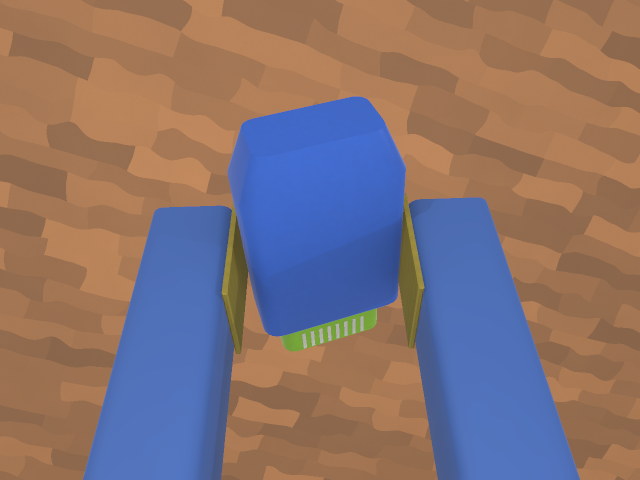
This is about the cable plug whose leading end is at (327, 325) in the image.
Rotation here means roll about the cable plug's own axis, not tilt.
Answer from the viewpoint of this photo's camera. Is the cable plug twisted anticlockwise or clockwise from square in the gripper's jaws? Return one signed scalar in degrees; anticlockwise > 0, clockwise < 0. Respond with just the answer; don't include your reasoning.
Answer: 16.7
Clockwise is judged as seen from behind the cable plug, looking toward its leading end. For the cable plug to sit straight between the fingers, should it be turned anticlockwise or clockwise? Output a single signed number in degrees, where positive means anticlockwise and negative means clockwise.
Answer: -16.7
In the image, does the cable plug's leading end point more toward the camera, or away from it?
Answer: Away
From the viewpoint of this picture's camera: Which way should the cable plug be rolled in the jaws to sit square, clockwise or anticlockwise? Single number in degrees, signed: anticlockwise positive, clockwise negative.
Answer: -16.7
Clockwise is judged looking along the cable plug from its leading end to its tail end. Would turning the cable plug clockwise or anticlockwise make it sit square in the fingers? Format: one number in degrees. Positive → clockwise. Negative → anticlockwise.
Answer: -16.7
